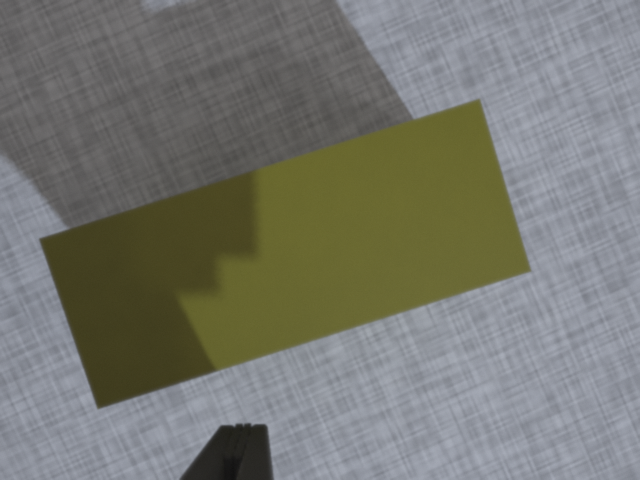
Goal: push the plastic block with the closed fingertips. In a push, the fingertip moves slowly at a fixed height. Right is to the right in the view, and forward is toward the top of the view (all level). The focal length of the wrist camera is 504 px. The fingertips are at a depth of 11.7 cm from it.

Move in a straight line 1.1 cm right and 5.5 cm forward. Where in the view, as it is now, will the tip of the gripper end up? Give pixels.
(290, 212)

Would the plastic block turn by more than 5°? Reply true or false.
true
